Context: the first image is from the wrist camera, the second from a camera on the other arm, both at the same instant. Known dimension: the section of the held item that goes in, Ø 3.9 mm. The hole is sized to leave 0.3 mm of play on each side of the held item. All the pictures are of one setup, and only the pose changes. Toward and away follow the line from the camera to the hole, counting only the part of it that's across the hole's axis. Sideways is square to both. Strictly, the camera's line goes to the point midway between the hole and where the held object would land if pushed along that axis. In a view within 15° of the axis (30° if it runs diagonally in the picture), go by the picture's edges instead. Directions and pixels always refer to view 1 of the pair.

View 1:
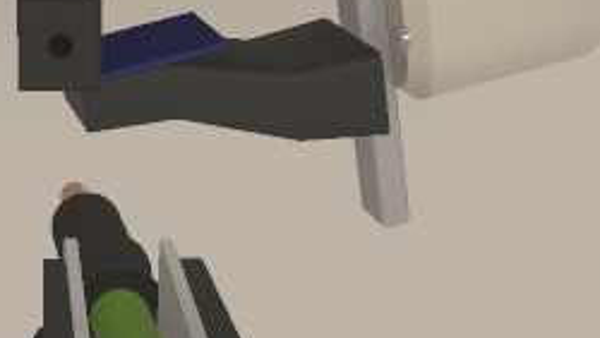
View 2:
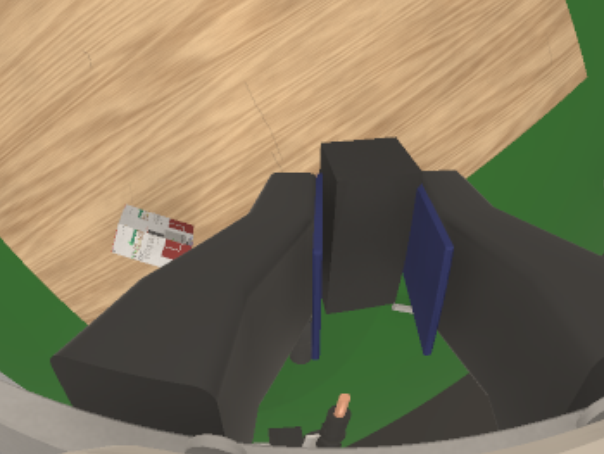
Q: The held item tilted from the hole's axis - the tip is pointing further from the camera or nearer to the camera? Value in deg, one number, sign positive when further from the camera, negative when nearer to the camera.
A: +4
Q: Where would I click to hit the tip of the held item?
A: (75, 195)
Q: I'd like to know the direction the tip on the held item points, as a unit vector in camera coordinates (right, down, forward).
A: [-0.06, -0.29, 0.96]

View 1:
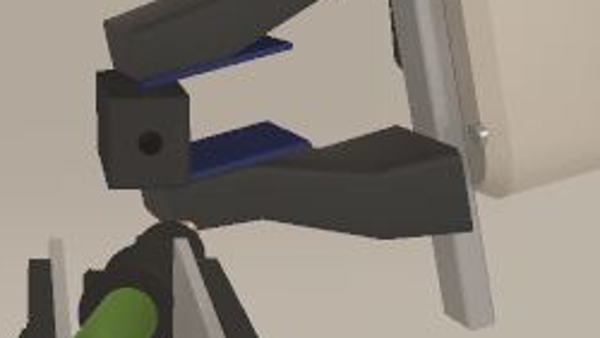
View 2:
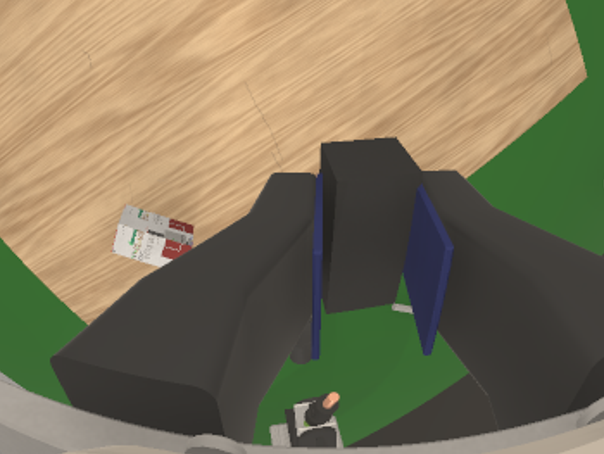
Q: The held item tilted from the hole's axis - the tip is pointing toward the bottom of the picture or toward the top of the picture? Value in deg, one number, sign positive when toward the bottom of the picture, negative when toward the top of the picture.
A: +3
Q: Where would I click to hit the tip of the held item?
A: (184, 235)
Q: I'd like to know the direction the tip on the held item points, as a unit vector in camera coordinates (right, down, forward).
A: [0.27, -0.16, 0.95]

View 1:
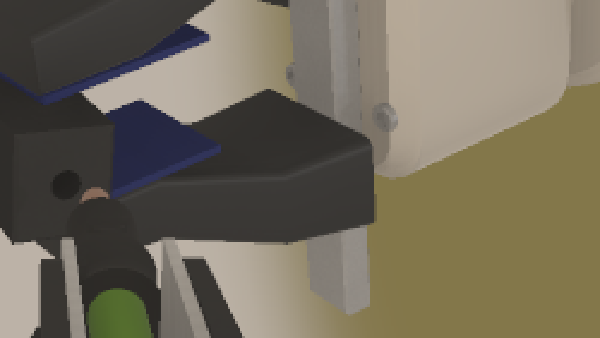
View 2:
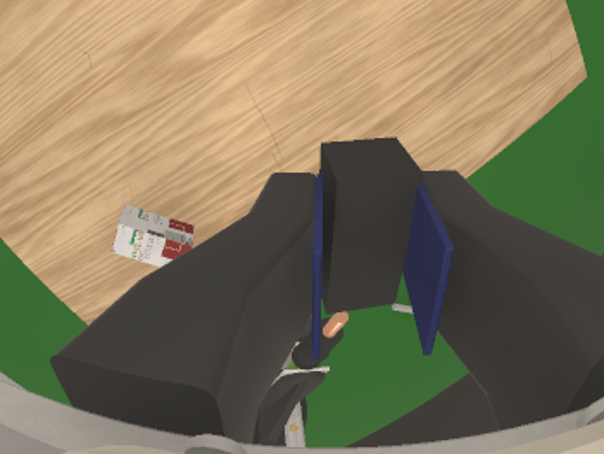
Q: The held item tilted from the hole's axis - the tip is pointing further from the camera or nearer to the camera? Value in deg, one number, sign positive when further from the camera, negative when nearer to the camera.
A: +18
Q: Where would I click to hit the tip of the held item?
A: (95, 201)
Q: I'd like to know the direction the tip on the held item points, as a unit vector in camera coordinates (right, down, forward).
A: [0.01, -0.27, 0.96]
